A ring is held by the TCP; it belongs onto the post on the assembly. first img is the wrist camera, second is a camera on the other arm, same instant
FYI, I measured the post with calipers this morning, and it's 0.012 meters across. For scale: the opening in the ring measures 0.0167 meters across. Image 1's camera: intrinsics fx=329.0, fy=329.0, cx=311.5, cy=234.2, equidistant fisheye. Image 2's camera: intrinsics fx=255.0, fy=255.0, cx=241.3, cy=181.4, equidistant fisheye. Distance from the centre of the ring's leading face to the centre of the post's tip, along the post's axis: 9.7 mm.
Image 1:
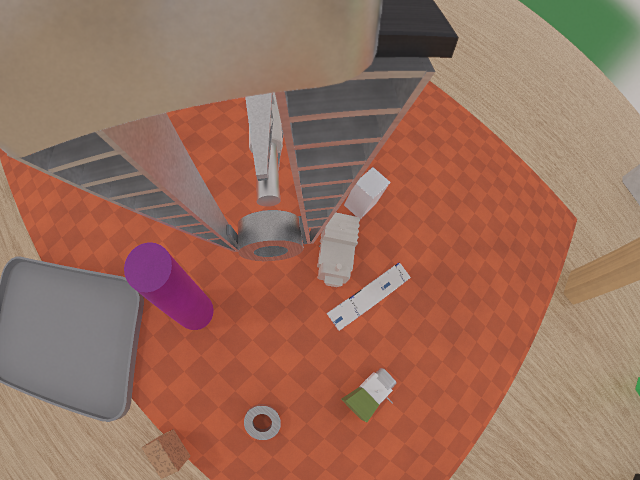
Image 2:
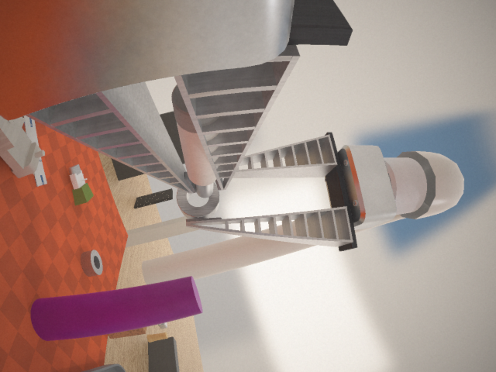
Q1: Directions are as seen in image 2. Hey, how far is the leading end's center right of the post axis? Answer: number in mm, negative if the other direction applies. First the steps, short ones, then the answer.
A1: Leading end at [197, 195], post at [204, 189]
Gap along the axis ≈ 9.7 mm
Pushed straight on, it lands at [197, 191]
Its miss has a component of 7.7 px left
Scale that way ≈ 1.44 px/mm
Offset = 7.7 / 1.44 = 5.3 mm
Answer: -5.3
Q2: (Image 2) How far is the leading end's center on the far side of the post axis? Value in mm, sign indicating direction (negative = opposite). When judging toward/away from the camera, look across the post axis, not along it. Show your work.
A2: Image 2: leading end at [197, 195], post at [204, 189]
Image 1: leading end at [269, 223], post at [268, 201]
Let g be the gap along the axis, d the offset away from image 2's camera, and s the offset to the right in image 2
s ≈ -5.4 mm
In image 2 it looks 4.1 mm out along the axis: 0.32 g - 0.95 d - 0.04 s = 4.1
In image 1 it looks 11.1 mm out along the axis: 0.89 g - 0.03 d - 0.45 s = 11.1
Solving: g = 9.7 mm, d = -0.8 mm
Answer: -0.8
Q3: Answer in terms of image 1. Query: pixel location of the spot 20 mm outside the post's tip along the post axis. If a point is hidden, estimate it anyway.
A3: [270, 238]
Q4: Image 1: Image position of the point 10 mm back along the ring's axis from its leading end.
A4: [270, 242]
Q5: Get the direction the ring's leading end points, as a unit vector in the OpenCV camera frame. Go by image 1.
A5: [-0.10, -0.93, 0.35]
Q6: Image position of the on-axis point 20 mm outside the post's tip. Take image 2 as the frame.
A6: [205, 198]
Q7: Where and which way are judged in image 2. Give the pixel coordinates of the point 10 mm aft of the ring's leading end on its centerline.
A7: [198, 199]
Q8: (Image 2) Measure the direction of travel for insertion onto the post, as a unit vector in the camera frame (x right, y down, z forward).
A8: [0.11, -0.35, -0.93]
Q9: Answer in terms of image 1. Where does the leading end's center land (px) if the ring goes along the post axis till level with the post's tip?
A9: [268, 206]
